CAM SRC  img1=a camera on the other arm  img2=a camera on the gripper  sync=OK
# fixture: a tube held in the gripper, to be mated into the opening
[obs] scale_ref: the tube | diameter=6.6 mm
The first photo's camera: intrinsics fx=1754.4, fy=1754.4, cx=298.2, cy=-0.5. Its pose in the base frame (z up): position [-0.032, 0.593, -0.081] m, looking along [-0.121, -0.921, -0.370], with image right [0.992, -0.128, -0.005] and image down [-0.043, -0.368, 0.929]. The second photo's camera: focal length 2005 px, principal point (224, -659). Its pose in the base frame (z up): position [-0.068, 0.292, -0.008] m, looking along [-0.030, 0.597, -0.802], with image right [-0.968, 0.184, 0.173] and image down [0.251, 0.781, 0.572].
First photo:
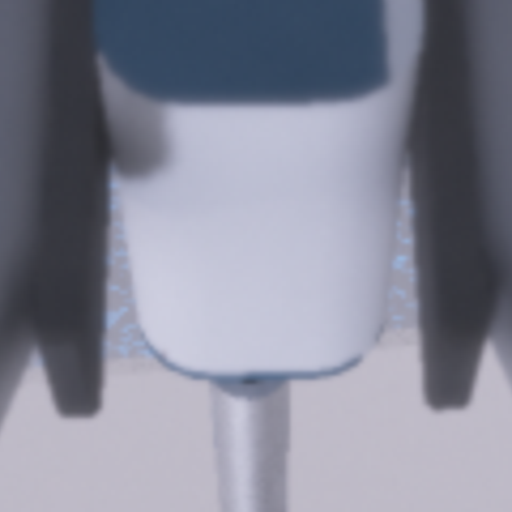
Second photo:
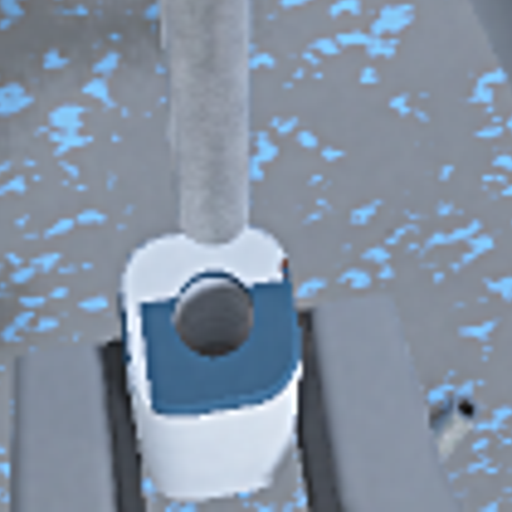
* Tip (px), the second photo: (212, 207)
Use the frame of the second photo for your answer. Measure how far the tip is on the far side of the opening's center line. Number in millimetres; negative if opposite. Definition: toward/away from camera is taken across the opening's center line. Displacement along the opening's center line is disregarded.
2.6
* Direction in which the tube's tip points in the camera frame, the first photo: [0.01, -0.56, -0.83]
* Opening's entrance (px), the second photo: (213, 313)
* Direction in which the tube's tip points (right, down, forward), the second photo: [0.01, 0.66, 0.75]
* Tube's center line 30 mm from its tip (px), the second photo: (207, 73)
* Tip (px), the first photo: (249, 360)
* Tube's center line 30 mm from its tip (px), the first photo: (253, 487)
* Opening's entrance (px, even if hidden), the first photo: (254, 271)
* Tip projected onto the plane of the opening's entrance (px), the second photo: (215, 283)
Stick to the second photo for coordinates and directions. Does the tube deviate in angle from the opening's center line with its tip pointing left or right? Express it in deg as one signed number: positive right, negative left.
0
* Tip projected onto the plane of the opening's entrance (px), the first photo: (245, 237)
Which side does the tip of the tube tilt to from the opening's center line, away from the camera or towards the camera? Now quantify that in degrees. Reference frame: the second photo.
0°
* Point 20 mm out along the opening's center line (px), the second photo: (210, 244)
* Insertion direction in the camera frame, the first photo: [0.01, -0.56, -0.83]
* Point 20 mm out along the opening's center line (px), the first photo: (256, 384)
